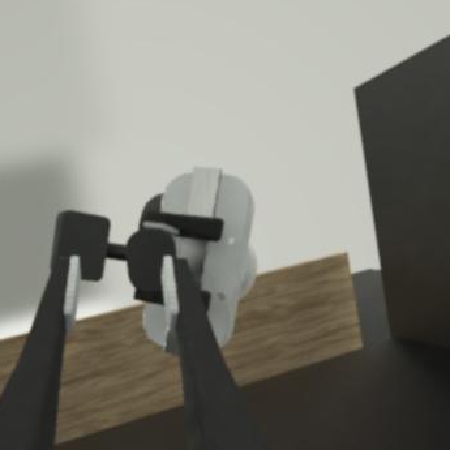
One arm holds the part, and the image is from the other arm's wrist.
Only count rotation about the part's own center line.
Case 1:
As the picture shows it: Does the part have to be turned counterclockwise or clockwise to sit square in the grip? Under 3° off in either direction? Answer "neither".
clockwise
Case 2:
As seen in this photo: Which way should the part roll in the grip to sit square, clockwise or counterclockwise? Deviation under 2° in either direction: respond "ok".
clockwise
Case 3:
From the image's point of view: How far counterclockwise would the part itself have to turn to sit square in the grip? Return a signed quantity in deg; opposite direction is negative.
-15
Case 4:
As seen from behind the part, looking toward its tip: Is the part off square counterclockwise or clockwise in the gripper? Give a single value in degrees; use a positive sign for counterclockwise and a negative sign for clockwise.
-15
